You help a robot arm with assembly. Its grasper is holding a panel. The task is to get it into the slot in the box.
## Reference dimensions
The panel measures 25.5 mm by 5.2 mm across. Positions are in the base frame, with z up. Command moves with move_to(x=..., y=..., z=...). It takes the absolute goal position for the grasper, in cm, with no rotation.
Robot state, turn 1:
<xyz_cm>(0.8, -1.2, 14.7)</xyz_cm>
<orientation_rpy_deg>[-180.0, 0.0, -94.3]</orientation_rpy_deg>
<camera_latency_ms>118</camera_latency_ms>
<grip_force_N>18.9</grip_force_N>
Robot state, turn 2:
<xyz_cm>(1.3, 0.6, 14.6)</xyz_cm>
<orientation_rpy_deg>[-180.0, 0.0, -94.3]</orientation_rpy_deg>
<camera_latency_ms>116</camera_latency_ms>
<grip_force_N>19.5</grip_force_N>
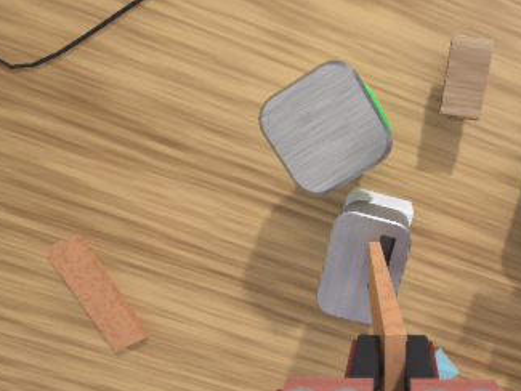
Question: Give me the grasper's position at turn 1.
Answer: (0.8, -1.2, 14.7)

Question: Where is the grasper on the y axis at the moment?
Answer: 0.6 cm
